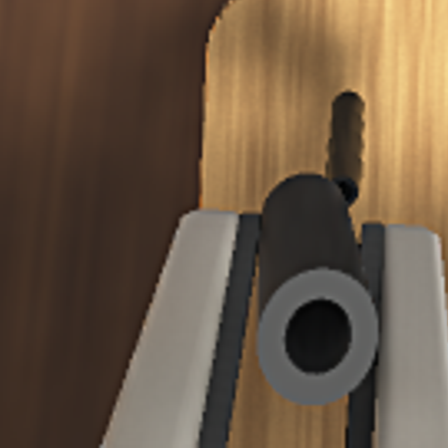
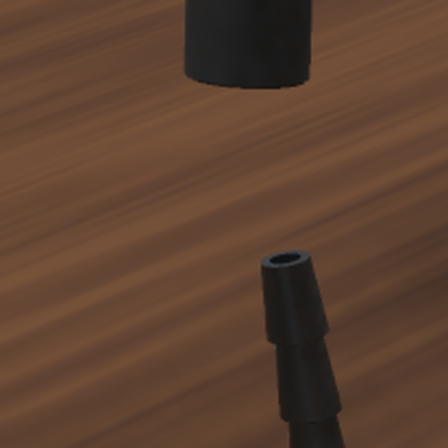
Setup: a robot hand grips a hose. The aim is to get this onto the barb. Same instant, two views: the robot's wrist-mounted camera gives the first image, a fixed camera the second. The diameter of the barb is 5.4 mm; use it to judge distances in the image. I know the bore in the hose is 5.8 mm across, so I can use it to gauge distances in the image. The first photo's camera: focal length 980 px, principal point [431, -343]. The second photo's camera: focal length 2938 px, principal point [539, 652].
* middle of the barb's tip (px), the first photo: [342, 192]
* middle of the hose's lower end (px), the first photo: [304, 220]
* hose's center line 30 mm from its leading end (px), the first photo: [317, 328]
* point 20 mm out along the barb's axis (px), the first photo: [337, 278]
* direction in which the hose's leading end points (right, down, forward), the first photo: [-0.16, 0.24, 0.96]
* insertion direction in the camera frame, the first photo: [-0.06, 0.07, 1.00]
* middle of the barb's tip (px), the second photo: [285, 258]
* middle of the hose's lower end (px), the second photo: [246, 78]
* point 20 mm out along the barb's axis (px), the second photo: [245, 22]
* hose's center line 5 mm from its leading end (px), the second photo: [248, 17]
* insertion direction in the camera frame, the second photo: [0.12, 0.90, 0.43]
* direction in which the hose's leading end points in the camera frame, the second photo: [-0.06, 0.93, 0.36]
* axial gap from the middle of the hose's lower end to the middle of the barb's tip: 14.2 mm
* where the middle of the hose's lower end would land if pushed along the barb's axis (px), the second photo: [274, 241]
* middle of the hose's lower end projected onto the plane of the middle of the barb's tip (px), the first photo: [311, 165]
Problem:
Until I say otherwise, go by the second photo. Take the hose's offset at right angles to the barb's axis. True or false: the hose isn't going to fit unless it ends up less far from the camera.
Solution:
True
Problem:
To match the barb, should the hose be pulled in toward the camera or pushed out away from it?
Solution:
Pulled in
